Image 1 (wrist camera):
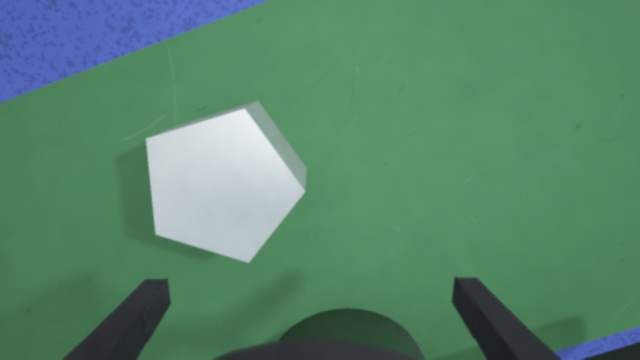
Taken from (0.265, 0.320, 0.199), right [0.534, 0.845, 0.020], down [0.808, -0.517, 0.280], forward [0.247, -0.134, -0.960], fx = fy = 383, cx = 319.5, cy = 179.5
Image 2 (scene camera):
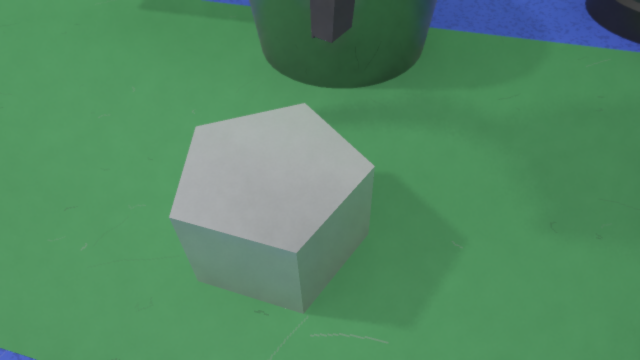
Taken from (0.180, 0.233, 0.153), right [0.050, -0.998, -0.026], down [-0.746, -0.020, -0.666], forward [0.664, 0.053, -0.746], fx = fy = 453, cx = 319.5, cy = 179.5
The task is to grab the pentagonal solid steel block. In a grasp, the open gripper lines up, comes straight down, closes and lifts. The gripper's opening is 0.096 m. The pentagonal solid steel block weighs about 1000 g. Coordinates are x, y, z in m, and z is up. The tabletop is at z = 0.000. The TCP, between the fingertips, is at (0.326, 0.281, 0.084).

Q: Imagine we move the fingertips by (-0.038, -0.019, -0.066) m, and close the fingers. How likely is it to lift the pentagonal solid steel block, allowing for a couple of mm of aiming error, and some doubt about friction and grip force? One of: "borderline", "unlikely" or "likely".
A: likely

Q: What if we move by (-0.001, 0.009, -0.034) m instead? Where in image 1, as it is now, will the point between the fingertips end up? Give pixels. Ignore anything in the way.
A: (329, 232)
